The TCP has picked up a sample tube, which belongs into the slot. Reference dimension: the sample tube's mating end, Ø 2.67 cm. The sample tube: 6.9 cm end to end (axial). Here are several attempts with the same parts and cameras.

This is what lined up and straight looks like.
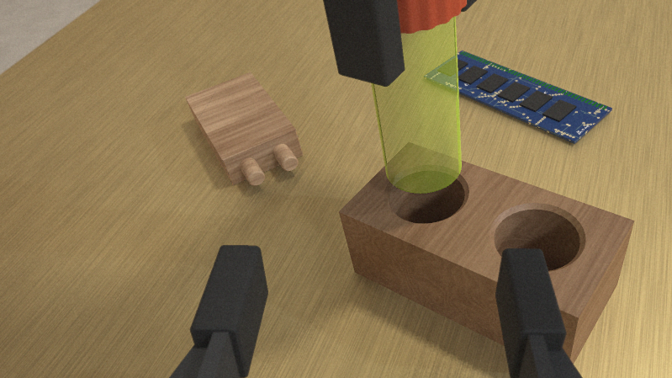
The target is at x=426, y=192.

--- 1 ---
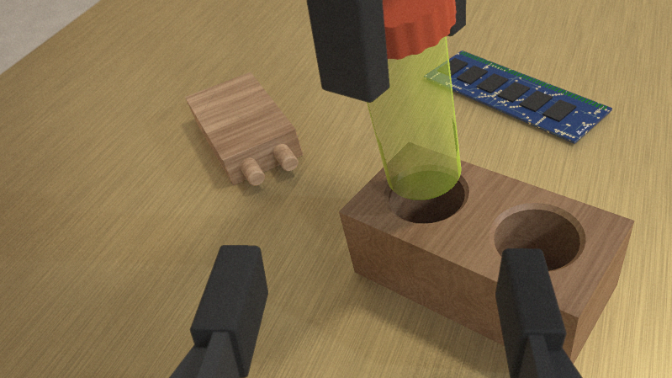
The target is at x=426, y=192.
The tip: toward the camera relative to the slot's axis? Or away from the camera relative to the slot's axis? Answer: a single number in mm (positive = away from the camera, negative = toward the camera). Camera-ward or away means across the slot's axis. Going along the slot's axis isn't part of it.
0.6
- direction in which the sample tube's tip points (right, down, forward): [0.16, 0.59, 0.79]

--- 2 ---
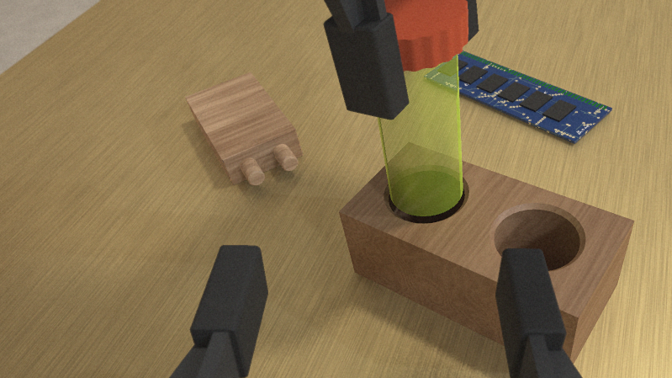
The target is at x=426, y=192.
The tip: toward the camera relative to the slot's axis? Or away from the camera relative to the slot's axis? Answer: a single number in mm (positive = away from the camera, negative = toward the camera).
0.1
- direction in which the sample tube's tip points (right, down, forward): [0.10, 0.67, 0.74]

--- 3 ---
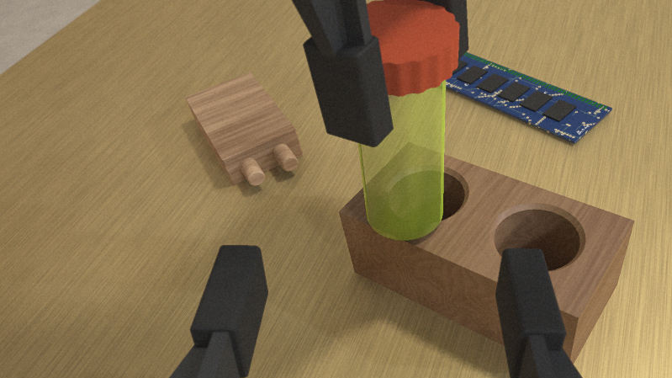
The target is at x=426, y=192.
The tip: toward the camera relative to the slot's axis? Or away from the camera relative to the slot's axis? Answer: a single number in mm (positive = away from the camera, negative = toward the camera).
-11.8
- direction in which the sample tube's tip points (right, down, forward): [0.04, 0.65, 0.75]

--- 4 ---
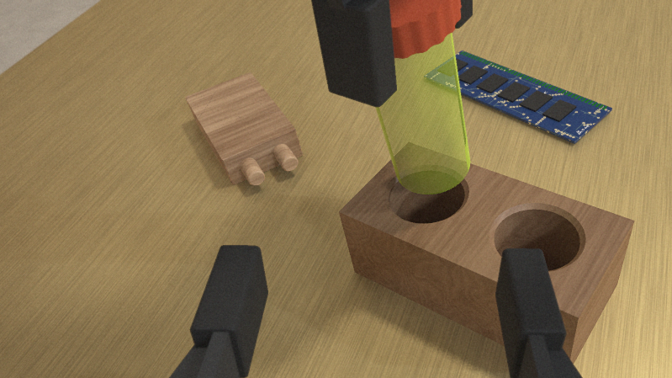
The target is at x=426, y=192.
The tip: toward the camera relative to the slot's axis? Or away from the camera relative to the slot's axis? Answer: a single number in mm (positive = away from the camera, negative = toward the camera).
1.2
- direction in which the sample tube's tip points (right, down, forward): [0.19, 0.56, 0.81]

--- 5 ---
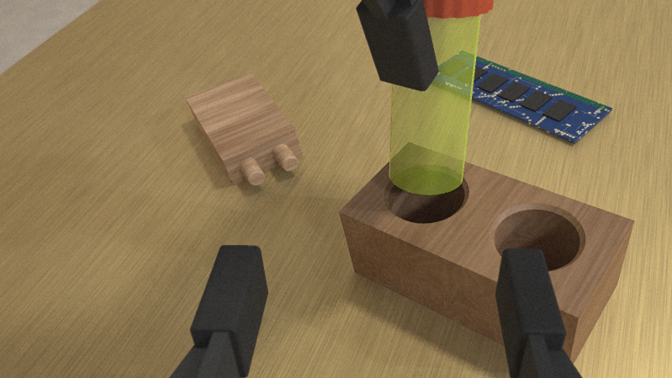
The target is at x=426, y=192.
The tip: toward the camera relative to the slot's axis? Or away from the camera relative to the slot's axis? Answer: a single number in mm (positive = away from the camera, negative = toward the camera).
2.0
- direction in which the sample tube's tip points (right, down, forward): [-0.04, 0.81, 0.58]

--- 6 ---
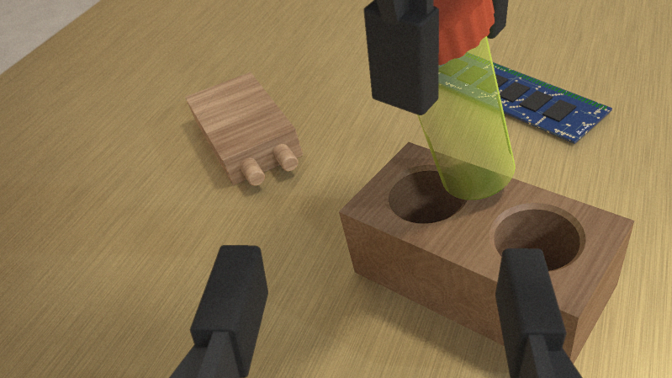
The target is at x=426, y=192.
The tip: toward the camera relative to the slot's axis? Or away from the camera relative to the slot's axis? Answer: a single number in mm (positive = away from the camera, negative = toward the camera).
3.0
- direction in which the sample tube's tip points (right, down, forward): [0.30, 0.58, 0.76]

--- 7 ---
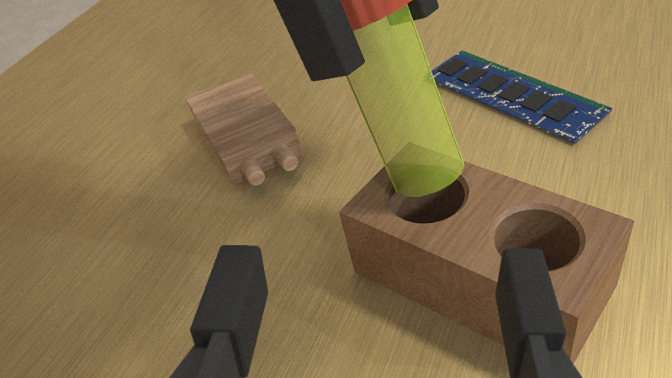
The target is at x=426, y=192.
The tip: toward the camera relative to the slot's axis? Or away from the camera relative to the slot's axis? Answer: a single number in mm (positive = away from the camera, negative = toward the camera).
2.4
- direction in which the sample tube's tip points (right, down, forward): [0.36, 0.79, 0.50]
